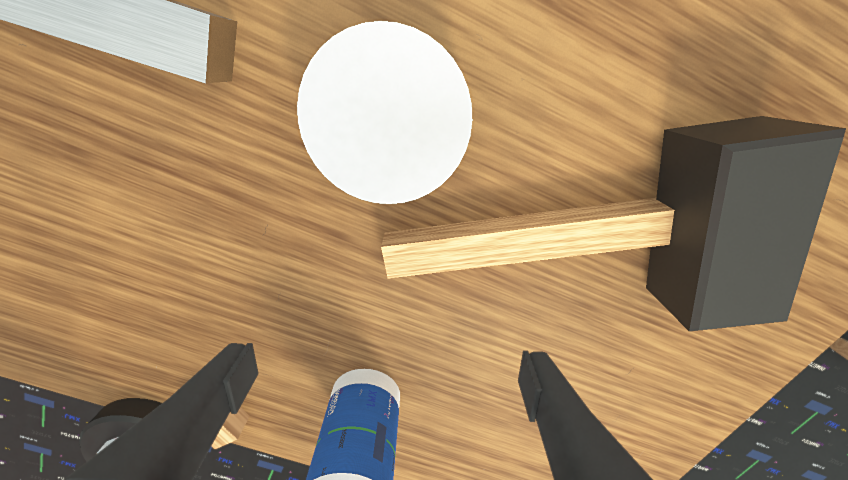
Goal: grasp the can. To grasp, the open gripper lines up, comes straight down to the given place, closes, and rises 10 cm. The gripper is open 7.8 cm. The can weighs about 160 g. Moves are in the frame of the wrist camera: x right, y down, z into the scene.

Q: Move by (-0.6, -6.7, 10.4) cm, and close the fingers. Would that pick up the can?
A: No.

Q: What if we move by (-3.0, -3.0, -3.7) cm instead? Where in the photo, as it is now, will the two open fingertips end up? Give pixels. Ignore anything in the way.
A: (20, 262) and (415, 274)

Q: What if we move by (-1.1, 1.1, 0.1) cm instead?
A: (218, 395) and (480, 402)

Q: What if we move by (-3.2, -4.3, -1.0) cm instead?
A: (121, 210) and (411, 218)

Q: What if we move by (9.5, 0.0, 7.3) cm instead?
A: (516, 311) and (676, 316)

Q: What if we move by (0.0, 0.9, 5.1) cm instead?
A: (308, 343) and (490, 348)

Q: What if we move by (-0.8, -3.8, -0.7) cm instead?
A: (216, 227) and (496, 235)

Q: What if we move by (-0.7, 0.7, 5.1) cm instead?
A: (293, 336) and (474, 341)
